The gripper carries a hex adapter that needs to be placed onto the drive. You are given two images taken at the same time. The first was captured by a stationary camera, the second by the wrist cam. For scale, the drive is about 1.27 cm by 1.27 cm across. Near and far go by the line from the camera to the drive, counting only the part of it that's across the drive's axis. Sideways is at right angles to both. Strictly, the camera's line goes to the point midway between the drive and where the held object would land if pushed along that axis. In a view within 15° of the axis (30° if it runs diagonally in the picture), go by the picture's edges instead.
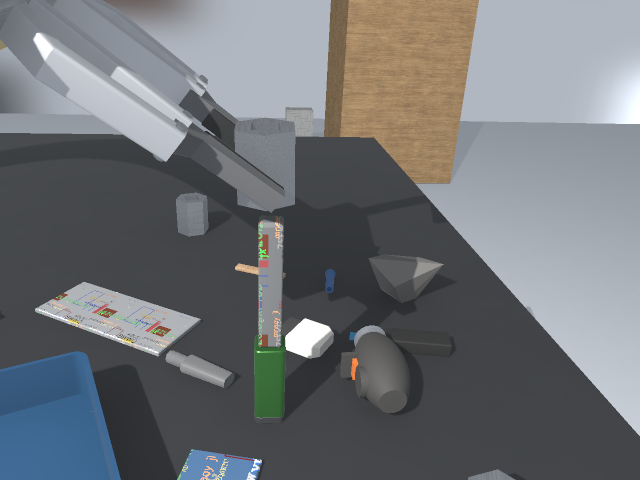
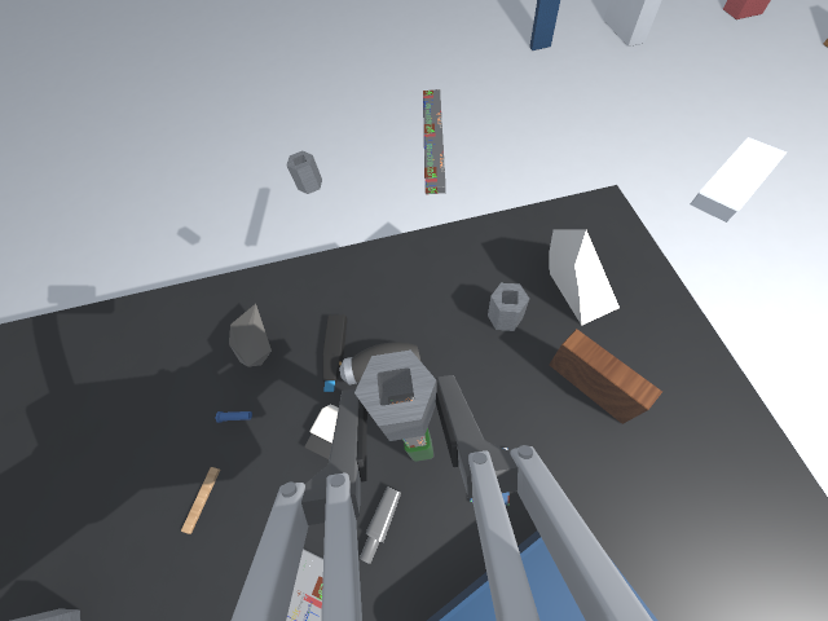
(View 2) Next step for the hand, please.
Move the hex adapter 0.6 mm to the left and 2.7 mm away from the viewer. Then push it straight on.

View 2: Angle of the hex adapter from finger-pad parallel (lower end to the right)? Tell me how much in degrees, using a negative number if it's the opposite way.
3
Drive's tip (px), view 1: x=271, y=219
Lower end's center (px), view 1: x=266, y=198
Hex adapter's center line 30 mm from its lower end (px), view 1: x=265, y=139
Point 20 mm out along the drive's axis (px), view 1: x=271, y=181
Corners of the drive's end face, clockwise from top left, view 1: x=261, y=214, x=281, y=215, x=281, y=223, x=260, y=222
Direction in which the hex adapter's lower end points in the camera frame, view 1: [-0.03, 0.89, 0.45]
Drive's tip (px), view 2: x=402, y=409
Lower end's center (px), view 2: x=403, y=408
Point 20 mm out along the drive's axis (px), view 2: x=397, y=398
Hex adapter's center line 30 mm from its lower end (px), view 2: x=396, y=390
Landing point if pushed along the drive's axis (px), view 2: x=406, y=414
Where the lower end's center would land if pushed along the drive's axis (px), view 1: x=266, y=220

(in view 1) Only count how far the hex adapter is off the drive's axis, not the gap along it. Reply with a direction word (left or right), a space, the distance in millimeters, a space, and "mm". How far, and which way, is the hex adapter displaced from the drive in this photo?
left 2.4 mm

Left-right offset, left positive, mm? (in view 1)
2.4 mm

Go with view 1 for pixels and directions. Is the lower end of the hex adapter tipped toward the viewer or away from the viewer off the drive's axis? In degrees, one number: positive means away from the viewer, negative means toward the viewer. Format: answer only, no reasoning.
2

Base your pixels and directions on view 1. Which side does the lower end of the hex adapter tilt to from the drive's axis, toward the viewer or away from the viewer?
Away
